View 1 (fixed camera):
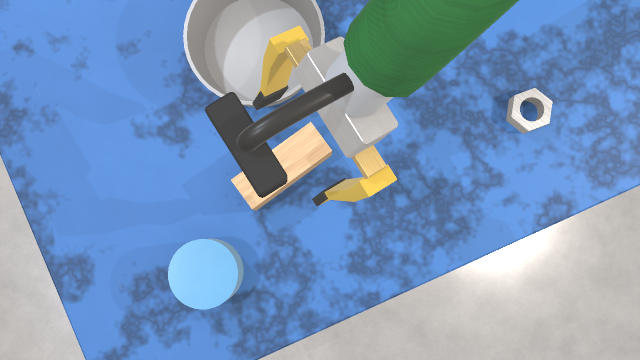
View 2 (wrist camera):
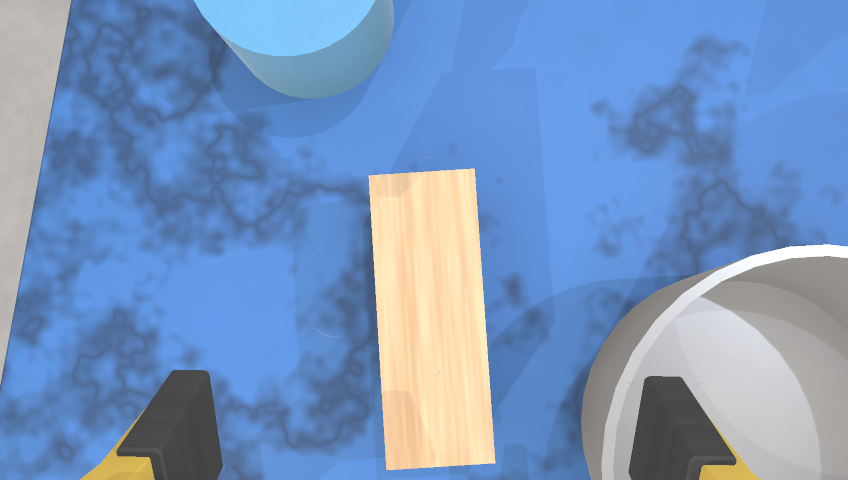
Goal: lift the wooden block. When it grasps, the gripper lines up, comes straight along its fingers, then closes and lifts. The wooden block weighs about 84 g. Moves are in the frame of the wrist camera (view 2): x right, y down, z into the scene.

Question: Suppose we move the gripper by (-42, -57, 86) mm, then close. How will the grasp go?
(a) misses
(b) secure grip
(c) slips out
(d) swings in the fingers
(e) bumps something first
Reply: e

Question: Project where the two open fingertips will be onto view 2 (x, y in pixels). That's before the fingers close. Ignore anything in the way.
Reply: (184, 188) and (434, 191)

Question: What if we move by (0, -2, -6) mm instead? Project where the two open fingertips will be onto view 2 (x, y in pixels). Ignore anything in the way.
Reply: (207, 418) and (644, 424)

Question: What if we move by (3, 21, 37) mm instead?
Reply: (272, 453) and (596, 458)

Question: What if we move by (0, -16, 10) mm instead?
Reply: (231, 339) and (620, 344)

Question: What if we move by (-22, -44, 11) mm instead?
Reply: (140, 218) and (524, 223)

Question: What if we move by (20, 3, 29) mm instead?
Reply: (332, 400) and (673, 405)
